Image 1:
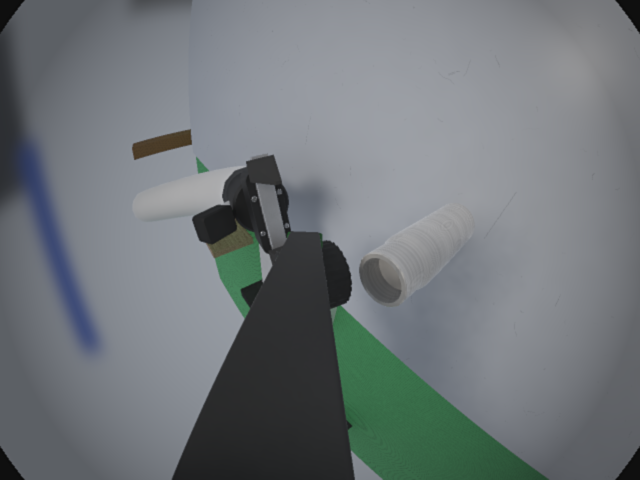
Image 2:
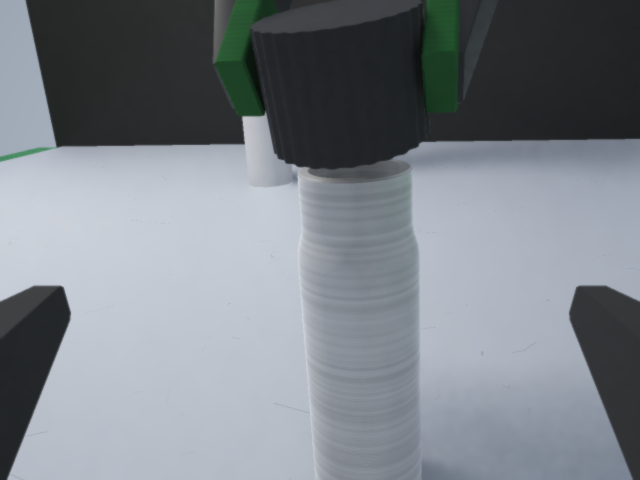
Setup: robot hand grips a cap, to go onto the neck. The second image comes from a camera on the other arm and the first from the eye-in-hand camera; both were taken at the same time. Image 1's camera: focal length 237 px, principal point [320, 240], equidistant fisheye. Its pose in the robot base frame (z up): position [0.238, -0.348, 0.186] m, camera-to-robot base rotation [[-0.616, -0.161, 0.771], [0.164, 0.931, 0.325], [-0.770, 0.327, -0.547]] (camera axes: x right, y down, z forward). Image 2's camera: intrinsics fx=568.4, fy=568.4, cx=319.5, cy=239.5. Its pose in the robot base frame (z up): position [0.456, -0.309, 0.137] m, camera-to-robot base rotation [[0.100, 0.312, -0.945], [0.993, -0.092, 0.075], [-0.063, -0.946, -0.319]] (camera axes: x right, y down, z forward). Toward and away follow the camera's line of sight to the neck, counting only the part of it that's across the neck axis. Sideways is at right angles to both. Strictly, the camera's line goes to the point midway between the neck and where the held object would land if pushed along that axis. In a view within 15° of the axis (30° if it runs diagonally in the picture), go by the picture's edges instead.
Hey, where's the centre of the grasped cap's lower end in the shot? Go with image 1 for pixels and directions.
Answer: [333, 272]
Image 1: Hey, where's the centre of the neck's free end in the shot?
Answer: [380, 281]
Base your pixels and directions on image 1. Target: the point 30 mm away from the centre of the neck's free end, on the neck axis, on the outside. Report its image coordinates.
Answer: [337, 310]
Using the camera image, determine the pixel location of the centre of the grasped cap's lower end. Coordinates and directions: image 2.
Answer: [350, 137]
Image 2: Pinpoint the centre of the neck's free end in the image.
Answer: [354, 168]
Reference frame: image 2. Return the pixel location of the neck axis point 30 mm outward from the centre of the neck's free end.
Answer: [349, 52]
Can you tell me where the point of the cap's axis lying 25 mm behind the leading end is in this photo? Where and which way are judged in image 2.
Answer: [336, 22]
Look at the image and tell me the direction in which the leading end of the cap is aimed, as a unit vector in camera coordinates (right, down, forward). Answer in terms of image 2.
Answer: [0.15, 0.86, 0.49]
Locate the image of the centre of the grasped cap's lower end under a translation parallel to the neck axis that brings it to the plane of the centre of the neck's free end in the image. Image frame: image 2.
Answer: [353, 187]
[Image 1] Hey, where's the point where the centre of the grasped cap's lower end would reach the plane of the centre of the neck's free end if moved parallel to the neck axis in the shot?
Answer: [348, 264]
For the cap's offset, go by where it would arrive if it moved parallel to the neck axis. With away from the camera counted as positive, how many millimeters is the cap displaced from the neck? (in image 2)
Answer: -22.9 mm
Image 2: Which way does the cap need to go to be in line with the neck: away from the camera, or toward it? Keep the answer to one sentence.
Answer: It needs to go away from the camera.
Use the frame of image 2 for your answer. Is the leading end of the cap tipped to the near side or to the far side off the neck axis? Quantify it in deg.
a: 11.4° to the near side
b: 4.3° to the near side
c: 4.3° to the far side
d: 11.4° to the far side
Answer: d
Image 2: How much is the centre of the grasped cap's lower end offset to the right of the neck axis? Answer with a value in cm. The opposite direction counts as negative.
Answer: -0.06
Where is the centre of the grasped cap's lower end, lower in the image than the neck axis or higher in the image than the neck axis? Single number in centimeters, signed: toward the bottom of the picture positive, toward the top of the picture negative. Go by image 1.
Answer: -1.68
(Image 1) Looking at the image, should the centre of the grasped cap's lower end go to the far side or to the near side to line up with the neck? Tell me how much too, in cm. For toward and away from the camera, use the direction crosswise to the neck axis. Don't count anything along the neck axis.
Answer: near side, 1.55 cm
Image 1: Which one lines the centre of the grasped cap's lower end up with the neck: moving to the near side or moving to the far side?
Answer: near side
